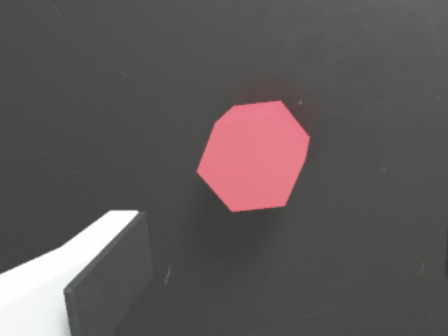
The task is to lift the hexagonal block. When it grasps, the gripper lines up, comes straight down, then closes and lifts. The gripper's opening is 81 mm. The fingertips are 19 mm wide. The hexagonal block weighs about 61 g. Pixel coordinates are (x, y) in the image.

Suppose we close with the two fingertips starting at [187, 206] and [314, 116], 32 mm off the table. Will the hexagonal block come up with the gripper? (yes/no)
yes
